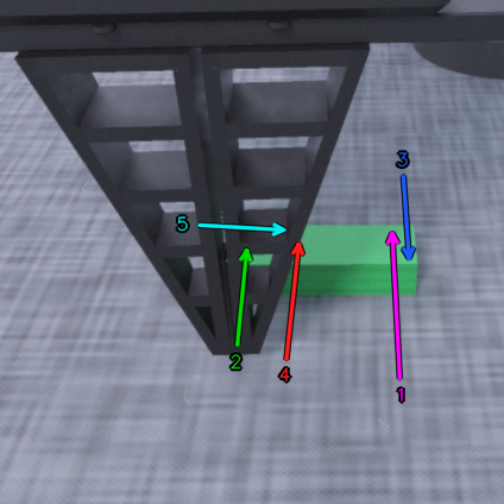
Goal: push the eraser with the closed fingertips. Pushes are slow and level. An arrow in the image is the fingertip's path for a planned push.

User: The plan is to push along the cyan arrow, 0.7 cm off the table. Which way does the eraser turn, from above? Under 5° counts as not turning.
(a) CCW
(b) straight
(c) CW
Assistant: b
